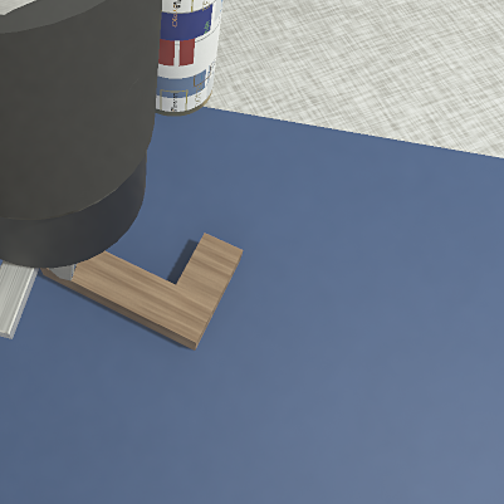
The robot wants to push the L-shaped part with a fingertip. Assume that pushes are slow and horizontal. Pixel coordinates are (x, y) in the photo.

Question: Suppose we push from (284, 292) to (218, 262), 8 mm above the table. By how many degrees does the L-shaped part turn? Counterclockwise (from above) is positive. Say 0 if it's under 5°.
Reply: 10
